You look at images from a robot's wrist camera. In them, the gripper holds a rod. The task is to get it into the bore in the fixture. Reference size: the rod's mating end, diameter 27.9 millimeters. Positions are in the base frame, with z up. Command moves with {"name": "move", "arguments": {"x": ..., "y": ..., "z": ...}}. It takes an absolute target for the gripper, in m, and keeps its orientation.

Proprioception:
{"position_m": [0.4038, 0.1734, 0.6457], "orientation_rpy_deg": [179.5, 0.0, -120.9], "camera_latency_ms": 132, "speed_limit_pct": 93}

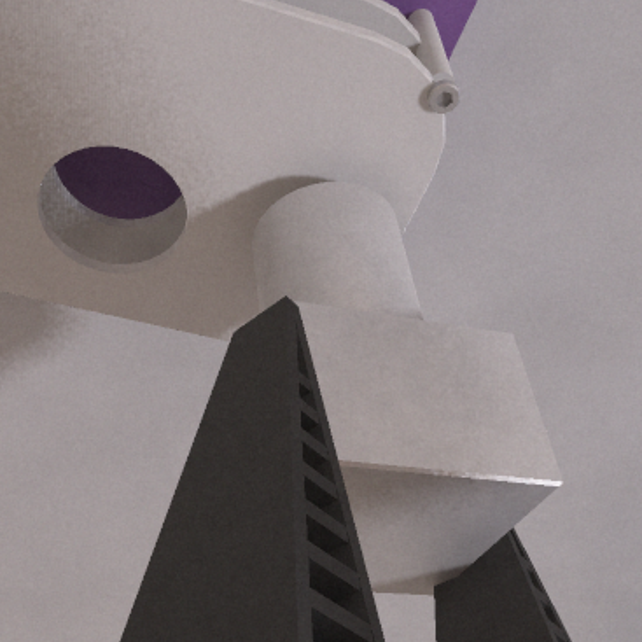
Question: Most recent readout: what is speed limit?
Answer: 93%

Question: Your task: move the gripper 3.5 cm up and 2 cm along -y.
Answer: {"name": "move", "arguments": {"x": 0.4038, "y": 0.1534, "z": 0.6807}}
